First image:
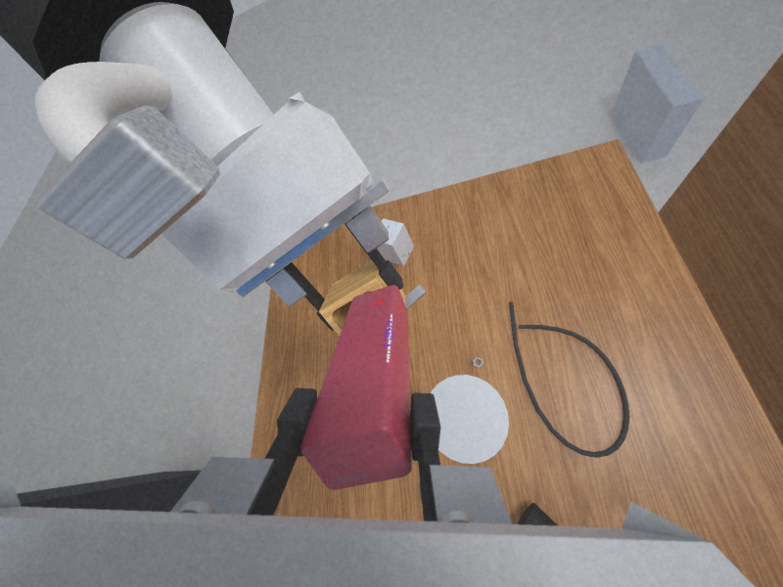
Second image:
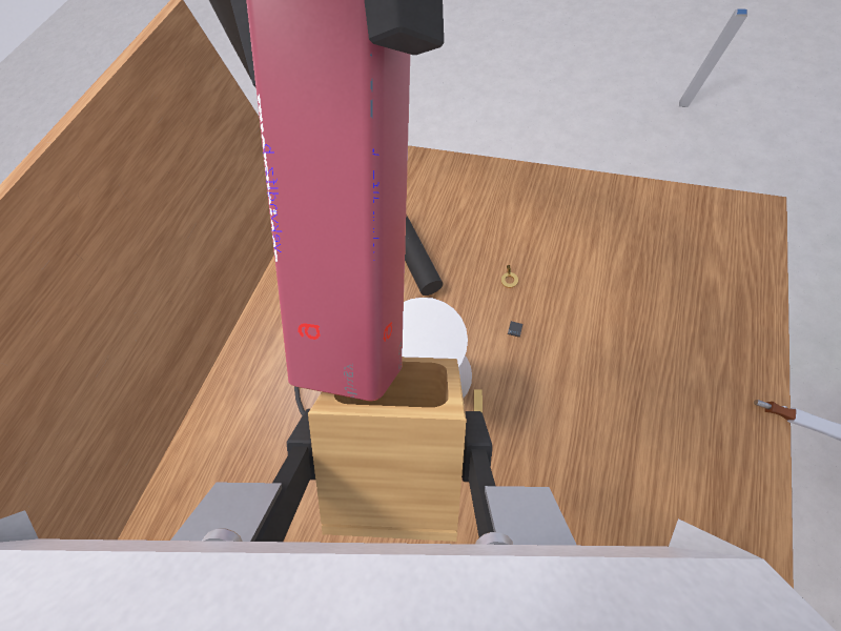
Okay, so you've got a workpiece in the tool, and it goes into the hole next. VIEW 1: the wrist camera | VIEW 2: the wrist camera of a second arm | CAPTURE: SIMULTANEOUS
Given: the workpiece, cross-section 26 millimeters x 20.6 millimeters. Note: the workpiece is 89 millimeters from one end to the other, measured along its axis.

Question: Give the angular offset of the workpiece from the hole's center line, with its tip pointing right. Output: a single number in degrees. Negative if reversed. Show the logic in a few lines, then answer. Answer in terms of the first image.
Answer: Tip at [380, 306]
50 mm back along its center line: [370, 367]
If it were straight, that would be at [374, 366]
The difference has a component of 3.0 px left
At about 2.6 px/mm, that's 3.0 / 2.6 = 1.2 mm
Its tail end leans asin(1.2 / 50) = 1° that way, so its tip points right
So: 1
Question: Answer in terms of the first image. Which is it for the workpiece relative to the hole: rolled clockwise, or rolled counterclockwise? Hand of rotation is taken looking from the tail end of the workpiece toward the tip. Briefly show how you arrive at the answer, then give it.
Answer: Across its tip, its midline runs from [359, 313] to [401, 300]
Matched to the hole, that would run from [361, 316] to [399, 296]
So it's rolled about 12° clockwise
So: clockwise
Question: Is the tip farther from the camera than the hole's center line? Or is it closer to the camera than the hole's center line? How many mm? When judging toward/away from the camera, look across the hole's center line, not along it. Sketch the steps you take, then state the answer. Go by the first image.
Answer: The first image: tip at [380, 306], hole at [363, 318]
The second image: tip at [348, 375], hole at [394, 380]
Let g be the gap along the axis, d the offset away from the first image's camera, and s the offset to the right in the first image
s ≈ 8.3 mm
In the first image it looks -7.8 mm out along the axis: 0.5 g + 0.87 d - 0.04 s = -7.8
In the second image it looks 1.8 mm out along the axis: 0.87 g + 0.33 d + 0.38 s = 1.8
Solving: g = 2.2 mm, d = -9.8 mm
So: closer, 9.8 mm
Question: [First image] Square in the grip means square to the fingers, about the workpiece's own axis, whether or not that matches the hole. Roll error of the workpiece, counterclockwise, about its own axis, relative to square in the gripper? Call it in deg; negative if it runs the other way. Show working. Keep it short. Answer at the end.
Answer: Across its tip, its midline runs from [359, 313] to [401, 300]
Square in the fingers, that would run from [357, 305] to [403, 307]
So it's rolled about 22° counterclockwise
So: 22
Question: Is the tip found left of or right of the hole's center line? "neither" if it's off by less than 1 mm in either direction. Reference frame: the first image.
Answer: right
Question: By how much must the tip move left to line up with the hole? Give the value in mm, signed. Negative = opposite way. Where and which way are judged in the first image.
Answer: 8.3
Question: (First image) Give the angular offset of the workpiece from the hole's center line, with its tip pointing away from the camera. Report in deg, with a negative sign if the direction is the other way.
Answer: -1
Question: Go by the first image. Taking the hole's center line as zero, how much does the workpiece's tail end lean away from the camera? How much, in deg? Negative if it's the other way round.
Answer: 1
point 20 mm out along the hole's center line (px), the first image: [359, 337]
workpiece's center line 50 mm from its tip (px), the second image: [341, 178]
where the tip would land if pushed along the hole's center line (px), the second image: [348, 382]
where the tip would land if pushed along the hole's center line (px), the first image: [380, 304]
